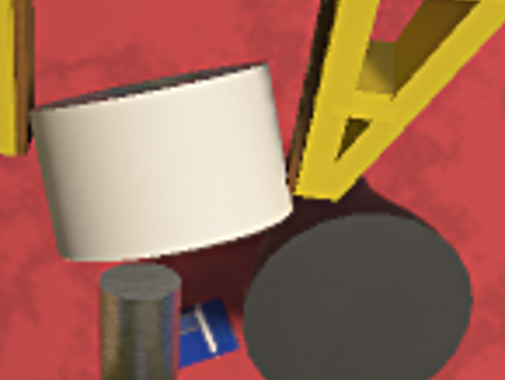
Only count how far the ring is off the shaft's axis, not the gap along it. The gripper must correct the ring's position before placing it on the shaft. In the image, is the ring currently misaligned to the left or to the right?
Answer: To the right
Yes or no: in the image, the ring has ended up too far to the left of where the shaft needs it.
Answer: No
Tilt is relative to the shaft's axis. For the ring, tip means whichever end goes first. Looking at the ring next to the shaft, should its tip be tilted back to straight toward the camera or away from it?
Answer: Its tip should be tilted back away from the camera.
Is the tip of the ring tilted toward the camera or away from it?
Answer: toward
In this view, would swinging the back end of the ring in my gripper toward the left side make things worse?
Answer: Yes
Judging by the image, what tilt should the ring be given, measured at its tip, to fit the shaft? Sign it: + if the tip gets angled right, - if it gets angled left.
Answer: -11.6°
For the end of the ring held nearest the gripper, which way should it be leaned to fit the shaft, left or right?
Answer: right
